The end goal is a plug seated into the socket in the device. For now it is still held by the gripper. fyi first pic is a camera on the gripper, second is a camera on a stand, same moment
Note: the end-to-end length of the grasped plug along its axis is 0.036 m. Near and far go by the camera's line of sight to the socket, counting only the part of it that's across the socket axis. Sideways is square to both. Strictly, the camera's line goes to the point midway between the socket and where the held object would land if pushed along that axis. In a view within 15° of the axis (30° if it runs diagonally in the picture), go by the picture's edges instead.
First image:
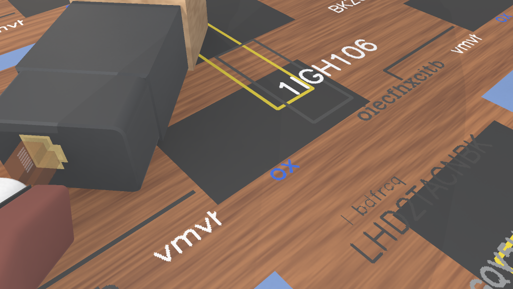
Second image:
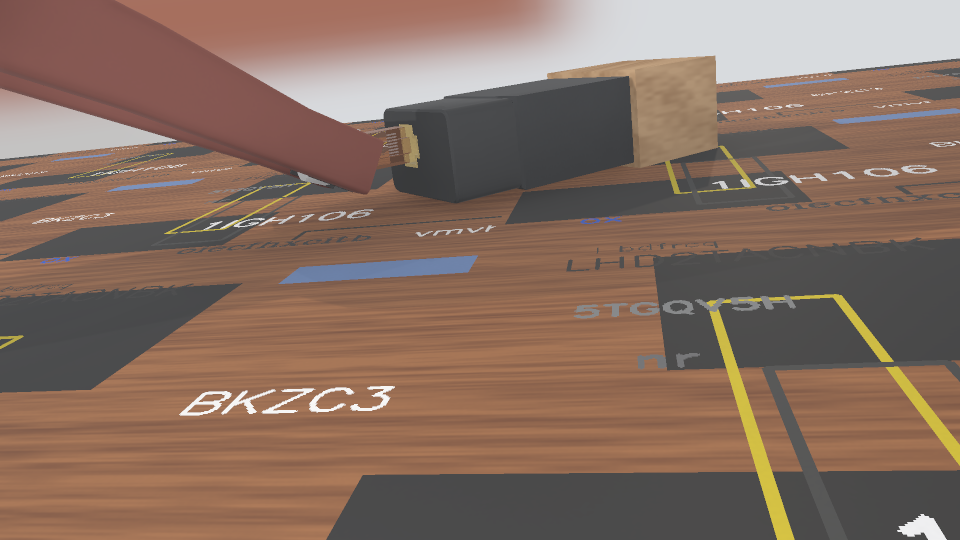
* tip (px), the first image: (39, 155)
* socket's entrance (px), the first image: (42, 152)
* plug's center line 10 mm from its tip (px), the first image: (23, 180)
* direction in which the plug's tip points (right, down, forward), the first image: [0.10, -0.70, 0.71]
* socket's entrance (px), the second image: (408, 145)
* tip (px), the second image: (403, 144)
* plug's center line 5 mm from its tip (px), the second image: (389, 146)
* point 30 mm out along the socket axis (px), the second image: (323, 162)
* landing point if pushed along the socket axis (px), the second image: (408, 143)
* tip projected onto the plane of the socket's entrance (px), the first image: (42, 150)
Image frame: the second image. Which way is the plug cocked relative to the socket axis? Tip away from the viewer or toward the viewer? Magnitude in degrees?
1° toward
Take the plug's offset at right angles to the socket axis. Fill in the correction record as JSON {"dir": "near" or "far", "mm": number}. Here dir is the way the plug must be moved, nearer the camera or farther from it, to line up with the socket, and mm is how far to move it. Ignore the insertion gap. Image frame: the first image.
{"dir": "far", "mm": 1}
